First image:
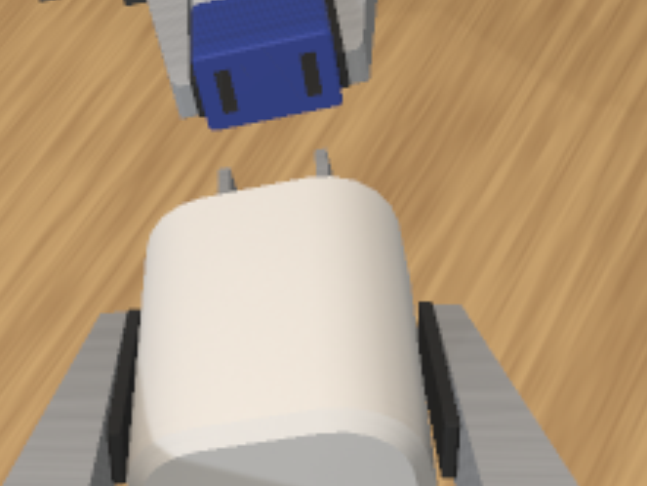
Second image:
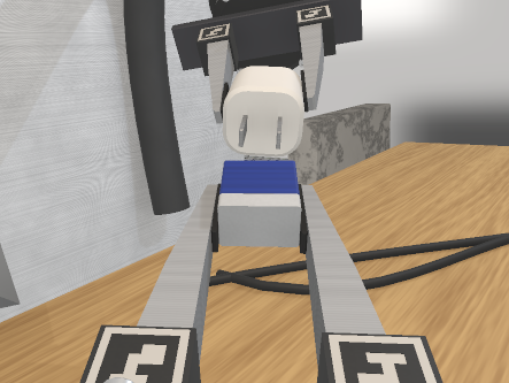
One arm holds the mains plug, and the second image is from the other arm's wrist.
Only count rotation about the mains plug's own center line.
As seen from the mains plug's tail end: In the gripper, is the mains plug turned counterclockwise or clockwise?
counterclockwise
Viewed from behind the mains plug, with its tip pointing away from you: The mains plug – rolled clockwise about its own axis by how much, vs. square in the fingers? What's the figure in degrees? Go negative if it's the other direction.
-12
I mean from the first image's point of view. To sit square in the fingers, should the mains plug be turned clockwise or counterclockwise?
clockwise
